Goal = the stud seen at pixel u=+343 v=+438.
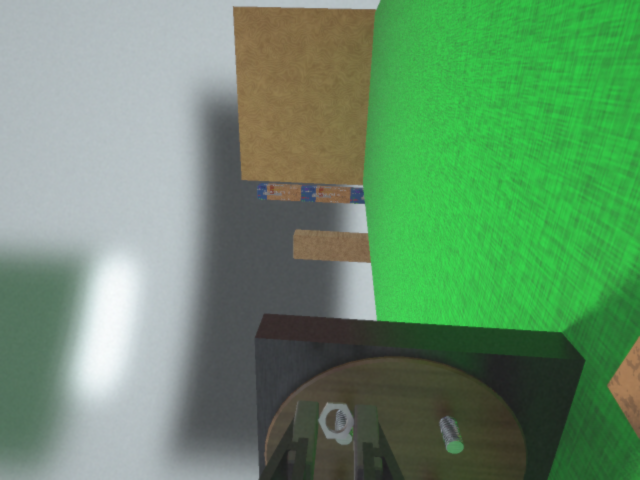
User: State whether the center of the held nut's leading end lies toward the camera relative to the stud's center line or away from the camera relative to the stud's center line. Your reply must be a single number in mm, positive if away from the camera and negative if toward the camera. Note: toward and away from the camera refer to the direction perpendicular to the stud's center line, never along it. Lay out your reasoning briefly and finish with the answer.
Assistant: Leading end at (335, 418), stud at (343, 438)
Gap along the axis ≈ 4.0 mm
Pushed straight on, it lands at (336, 409)
Its miss has a component of 28.8 px toward the camera
Scale that way ≈ 2.36 px/mm
Offset = 28.8 / 2.36 = 12.2 mm
Answer: -12.2

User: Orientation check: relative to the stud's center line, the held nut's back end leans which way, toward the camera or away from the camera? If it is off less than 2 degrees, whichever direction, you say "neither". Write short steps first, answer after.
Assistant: If it were straight, the held nut would be seen about 45° from end-on
It's seen about 7° from end-on
Its back end leans 45 - 7 = 38° toward the camera, so its leading end points away from the camera
Answer: toward
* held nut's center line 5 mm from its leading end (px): (336, 421)
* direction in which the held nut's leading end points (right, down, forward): [0.00, 0.29, 0.96]
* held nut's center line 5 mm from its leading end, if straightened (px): (335, 431)
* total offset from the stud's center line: 12.5 mm
